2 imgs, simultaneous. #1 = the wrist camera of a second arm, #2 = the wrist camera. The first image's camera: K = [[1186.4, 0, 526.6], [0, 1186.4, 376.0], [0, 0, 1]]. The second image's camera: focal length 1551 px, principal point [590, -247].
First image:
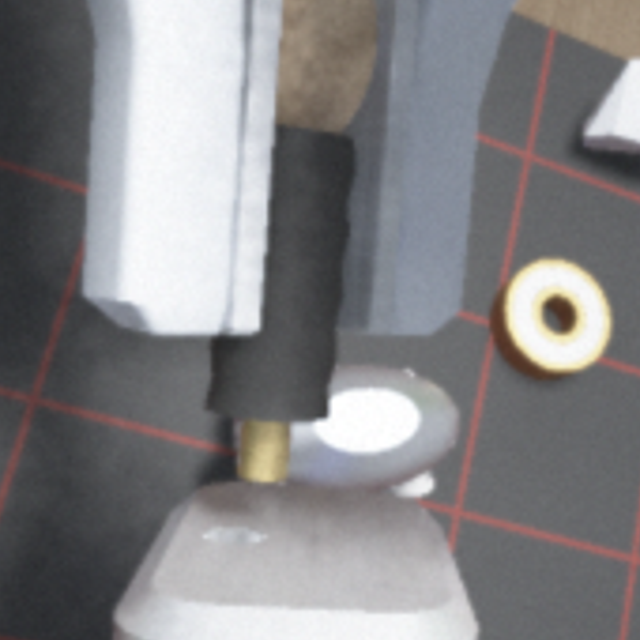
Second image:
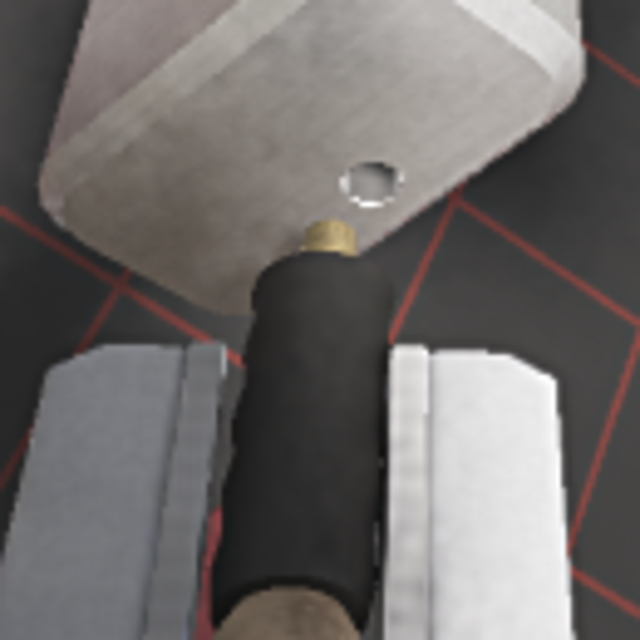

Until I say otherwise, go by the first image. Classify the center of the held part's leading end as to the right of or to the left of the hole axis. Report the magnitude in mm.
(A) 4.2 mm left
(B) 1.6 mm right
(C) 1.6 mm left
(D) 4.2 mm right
B
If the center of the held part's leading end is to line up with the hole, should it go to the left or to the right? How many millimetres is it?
Left, 1.6 mm
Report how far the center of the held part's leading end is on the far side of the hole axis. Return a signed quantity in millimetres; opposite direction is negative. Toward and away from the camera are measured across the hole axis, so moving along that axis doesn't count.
2.1
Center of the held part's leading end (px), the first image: [262, 476]
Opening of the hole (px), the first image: [234, 535]
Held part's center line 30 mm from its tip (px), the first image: [301, 61]
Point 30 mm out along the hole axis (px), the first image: [267, 111]
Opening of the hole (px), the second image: [372, 183]
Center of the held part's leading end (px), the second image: [330, 236]
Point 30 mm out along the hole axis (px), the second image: [345, 629]
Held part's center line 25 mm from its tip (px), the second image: [289, 616]
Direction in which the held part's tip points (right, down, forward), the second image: [-0.05, -0.55, 0.83]
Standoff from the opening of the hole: 4.0 mm
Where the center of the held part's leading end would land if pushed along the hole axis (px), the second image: [334, 189]
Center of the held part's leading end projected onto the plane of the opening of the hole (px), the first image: [258, 529]
